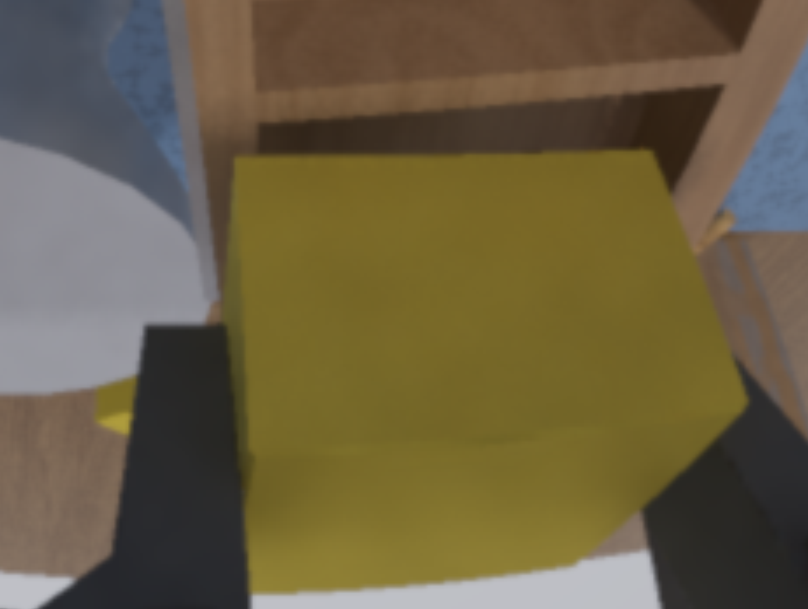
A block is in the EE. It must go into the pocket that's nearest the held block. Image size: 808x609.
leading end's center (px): [413, 277]
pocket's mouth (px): [471, 241]
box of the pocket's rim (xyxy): [256, 83, 726, 351]
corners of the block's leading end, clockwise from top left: [240, 156], [642, 149], [529, 356], [220, 369]
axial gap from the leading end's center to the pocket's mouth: 4.4 mm
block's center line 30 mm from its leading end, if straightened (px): [449, 516]
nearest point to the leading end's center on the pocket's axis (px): [477, 271]
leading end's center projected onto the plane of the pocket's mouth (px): [407, 246]
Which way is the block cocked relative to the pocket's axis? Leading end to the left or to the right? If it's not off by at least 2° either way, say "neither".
neither
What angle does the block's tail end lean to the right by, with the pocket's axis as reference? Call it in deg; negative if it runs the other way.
+0.7
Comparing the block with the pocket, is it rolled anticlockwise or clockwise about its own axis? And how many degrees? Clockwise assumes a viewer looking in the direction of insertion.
clockwise, 5.7°
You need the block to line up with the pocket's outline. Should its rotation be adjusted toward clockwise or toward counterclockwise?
It should be adjusted toward counterclockwise.
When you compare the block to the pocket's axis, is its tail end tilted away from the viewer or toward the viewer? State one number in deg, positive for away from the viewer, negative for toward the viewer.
-3.8
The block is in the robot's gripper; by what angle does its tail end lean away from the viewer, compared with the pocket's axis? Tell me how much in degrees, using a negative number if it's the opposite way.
-3.8
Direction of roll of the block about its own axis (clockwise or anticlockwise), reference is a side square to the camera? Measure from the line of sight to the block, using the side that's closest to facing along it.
clockwise
